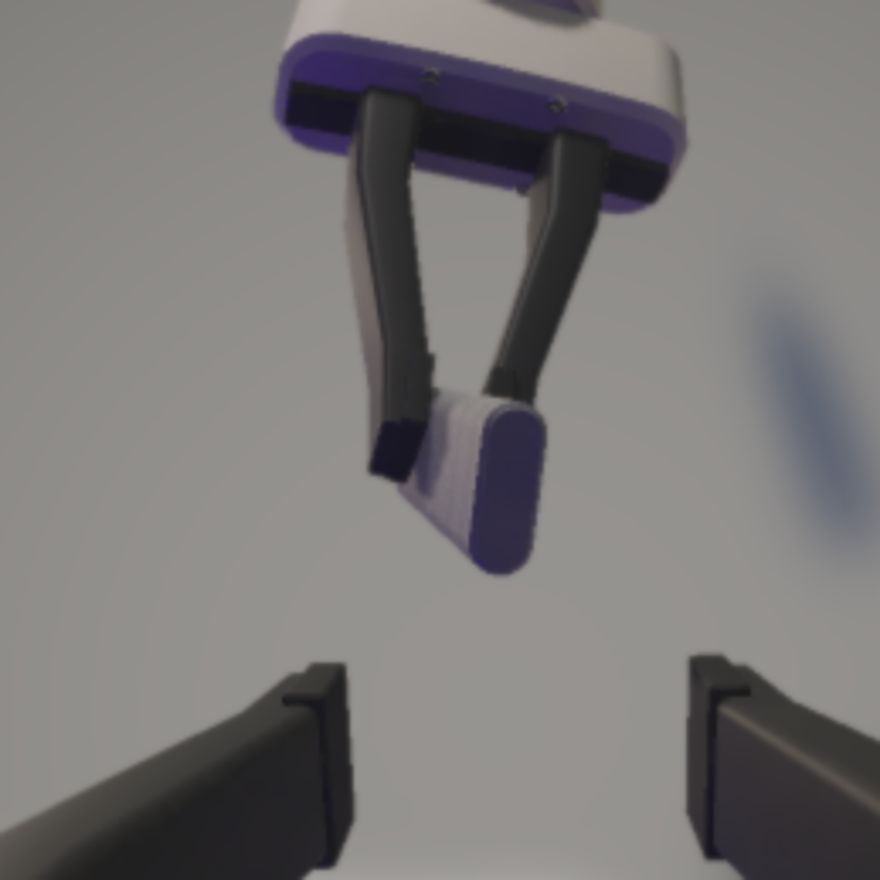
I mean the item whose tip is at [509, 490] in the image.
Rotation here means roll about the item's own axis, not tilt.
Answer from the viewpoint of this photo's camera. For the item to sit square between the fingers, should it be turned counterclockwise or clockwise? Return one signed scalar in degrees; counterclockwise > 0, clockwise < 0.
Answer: -5
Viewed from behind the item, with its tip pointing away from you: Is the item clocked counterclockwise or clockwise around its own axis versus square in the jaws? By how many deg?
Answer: Clockwise, 5°
